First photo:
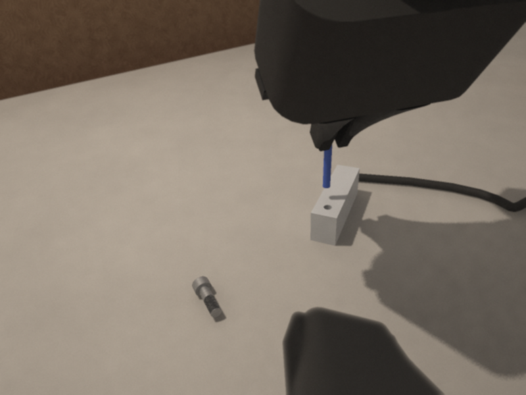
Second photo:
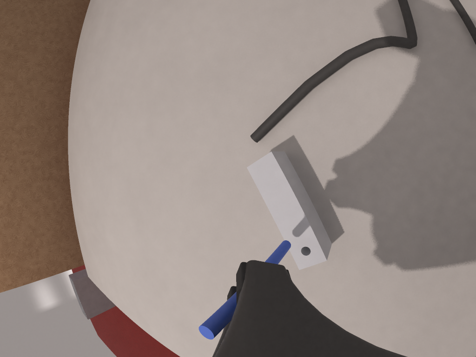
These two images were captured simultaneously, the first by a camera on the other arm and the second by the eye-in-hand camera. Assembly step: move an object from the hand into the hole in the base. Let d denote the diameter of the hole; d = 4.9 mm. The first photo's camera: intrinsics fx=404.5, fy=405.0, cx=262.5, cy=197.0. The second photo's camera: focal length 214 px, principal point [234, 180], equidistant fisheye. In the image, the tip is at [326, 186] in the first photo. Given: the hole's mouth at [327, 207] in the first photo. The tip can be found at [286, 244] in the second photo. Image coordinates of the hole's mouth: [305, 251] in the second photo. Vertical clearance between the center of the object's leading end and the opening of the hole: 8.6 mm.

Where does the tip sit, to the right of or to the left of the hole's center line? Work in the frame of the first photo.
Left

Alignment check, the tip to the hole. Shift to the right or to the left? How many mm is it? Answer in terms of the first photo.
1.3 mm right

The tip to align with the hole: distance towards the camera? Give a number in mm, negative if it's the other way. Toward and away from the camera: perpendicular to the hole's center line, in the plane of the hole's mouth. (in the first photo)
9.6

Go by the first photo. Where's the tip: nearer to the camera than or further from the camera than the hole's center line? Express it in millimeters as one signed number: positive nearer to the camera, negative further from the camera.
-9.6

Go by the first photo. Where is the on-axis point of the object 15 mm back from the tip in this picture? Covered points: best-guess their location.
[327, 164]

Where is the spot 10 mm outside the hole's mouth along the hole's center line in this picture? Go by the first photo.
[328, 193]

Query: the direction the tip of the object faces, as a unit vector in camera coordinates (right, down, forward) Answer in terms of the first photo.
[0.05, 0.82, 0.57]

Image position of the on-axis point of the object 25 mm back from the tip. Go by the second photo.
[264, 271]

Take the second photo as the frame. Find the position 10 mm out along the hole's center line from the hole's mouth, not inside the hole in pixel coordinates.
[300, 260]

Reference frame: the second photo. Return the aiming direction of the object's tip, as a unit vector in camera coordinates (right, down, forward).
[0.51, -0.12, 0.85]

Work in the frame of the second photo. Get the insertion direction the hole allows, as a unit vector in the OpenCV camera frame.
[0.52, -0.12, 0.85]

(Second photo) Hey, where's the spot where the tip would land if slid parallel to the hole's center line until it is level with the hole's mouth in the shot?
[291, 238]

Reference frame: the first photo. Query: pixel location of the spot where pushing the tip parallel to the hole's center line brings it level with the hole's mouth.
[325, 198]

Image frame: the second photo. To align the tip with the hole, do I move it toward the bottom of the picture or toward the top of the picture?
Down

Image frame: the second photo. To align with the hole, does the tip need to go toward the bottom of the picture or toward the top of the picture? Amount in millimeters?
5.6 mm down
